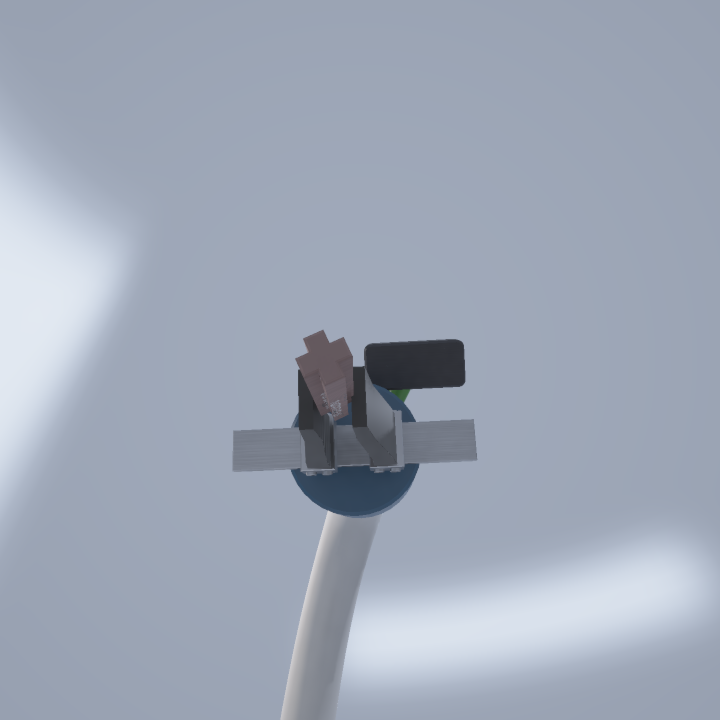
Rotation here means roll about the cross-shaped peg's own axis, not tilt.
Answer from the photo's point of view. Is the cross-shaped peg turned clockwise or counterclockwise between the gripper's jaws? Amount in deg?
Counterclockwise, 22°
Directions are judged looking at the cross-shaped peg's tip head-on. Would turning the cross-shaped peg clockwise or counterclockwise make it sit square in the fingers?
Clockwise
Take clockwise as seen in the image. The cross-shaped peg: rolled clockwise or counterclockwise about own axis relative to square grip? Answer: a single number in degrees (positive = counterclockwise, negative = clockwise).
+22
